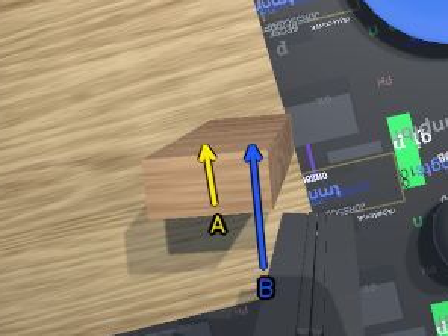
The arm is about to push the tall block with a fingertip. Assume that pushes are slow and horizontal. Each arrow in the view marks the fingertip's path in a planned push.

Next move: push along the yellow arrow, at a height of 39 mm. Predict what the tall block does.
It slides, and turns clockwise by about 40° (seen from above).
